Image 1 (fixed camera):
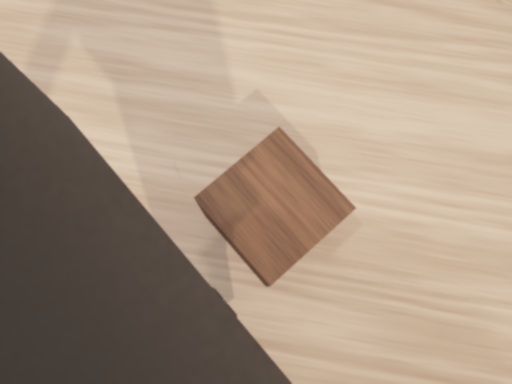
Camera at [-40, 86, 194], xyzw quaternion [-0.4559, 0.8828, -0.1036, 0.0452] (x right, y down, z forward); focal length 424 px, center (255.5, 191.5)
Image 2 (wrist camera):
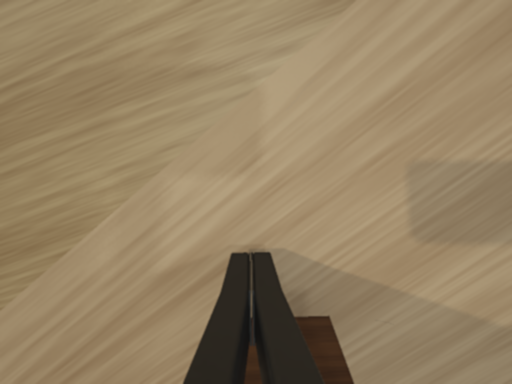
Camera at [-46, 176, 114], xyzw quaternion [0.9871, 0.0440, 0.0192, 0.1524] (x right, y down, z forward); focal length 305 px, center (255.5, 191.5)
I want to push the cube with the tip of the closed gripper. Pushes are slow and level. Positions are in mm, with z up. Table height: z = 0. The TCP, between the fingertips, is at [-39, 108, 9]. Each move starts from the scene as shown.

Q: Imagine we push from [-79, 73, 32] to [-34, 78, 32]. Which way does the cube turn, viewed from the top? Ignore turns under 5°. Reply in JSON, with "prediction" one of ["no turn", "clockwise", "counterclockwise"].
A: {"prediction": "clockwise"}

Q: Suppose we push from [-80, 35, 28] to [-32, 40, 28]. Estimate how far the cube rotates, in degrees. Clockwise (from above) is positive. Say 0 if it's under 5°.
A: -16

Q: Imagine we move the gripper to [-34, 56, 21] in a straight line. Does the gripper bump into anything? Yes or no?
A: Yes

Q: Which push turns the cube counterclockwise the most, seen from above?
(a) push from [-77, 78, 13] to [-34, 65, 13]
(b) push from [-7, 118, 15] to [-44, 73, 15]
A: (b)

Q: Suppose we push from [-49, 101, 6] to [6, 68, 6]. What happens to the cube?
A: It slides, and turns clockwise by about 20° (seen from above).
